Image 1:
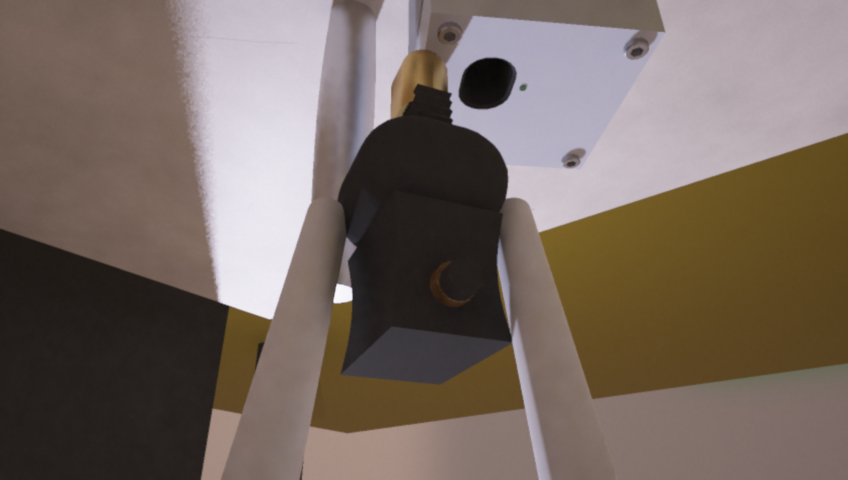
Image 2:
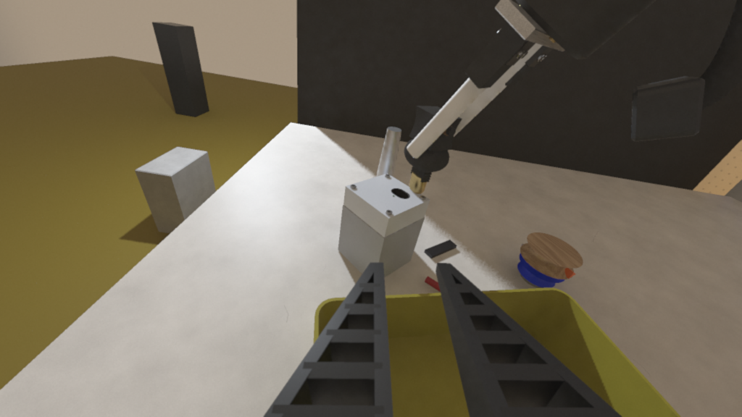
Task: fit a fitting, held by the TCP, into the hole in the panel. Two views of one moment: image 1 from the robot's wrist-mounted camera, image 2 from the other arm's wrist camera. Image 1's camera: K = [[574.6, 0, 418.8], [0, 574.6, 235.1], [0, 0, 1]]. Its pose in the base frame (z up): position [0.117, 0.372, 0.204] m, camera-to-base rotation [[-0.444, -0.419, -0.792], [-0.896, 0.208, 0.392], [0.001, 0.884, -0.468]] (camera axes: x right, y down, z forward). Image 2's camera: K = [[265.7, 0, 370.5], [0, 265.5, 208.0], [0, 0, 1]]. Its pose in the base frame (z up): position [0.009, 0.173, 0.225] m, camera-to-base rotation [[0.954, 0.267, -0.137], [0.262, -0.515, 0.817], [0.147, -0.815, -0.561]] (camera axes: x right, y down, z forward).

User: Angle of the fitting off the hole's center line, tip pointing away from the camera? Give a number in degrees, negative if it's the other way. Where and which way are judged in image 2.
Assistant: 0

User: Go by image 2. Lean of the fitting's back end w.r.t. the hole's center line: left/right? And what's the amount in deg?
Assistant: 0°

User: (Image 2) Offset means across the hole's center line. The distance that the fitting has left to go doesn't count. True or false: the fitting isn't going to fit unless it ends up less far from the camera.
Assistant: True

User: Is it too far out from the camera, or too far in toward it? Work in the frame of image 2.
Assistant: Too far out from the camera, 14.4 mm.

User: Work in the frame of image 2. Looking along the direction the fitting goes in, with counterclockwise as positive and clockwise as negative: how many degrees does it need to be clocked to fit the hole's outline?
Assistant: 16°

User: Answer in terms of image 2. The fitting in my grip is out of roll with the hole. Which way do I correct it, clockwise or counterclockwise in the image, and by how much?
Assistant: Counterclockwise, by 16°.

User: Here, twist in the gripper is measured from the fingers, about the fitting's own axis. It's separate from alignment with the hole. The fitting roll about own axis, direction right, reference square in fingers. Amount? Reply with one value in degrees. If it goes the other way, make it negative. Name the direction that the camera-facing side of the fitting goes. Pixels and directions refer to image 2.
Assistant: -22
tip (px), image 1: (419, 70)
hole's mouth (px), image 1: (486, 84)
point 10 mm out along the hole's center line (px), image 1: (488, 112)
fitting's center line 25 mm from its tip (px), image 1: (419, 142)
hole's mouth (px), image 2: (400, 193)
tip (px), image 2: (415, 190)
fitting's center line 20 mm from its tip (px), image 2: (420, 173)
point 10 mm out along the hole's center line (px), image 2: (402, 184)
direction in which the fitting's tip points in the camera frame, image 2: [-0.15, 0.81, 0.57]
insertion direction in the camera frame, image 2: [-0.15, 0.81, 0.56]
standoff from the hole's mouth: 0.2 mm
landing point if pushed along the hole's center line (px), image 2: (415, 190)
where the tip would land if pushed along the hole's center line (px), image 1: (419, 69)

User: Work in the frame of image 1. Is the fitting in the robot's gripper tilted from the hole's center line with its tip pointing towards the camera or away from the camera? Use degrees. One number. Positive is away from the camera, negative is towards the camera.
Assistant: 0
